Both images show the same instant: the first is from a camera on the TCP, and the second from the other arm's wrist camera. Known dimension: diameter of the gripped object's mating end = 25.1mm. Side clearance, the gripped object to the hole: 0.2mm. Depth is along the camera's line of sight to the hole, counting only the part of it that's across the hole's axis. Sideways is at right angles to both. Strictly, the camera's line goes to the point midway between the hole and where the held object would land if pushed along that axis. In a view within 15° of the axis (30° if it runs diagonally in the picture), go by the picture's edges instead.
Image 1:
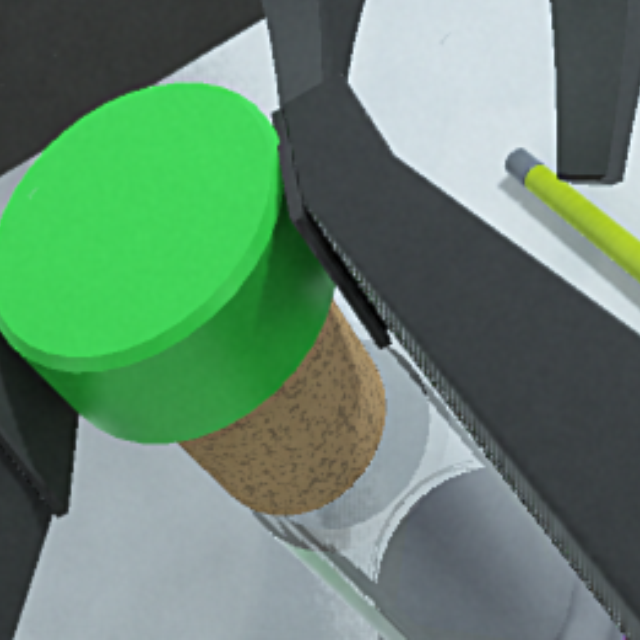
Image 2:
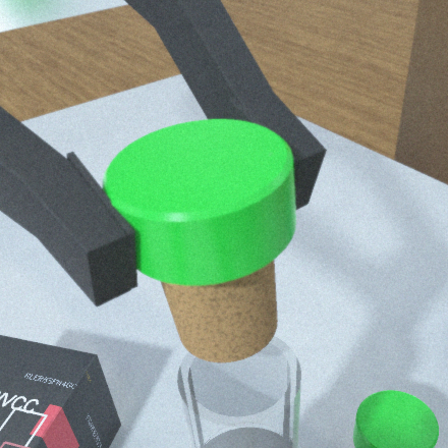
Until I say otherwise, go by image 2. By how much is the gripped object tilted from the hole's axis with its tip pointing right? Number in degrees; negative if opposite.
4
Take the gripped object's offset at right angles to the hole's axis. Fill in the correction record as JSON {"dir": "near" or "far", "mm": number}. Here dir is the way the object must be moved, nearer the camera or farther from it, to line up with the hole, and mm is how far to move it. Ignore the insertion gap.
{"dir": "near", "mm": 4.7}
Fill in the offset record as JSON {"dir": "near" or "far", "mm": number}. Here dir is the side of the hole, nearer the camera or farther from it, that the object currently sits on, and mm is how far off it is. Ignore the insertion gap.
{"dir": "far", "mm": 4.7}
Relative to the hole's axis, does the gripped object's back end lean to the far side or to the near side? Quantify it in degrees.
near side, 1 deg
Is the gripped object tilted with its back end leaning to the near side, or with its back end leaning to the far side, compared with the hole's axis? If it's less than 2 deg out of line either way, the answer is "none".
none
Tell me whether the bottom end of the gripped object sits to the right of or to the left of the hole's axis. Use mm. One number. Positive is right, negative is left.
-1.7
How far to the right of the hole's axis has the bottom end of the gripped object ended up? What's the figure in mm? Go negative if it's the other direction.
-1.7
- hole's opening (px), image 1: (338, 428)
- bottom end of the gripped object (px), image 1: (294, 416)
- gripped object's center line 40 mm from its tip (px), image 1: (142, 228)
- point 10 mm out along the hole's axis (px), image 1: (303, 390)
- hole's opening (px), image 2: (239, 373)
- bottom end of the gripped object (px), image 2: (228, 323)
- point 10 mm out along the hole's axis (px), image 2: (237, 346)
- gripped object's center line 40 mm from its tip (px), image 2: (199, 177)
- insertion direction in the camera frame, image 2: [0.03, 0.75, 0.67]
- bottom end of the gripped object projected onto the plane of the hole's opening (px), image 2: (231, 359)
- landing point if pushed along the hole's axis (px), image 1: (341, 466)
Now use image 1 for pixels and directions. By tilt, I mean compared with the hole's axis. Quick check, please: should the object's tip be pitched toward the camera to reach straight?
Yes
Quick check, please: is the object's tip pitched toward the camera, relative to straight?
No
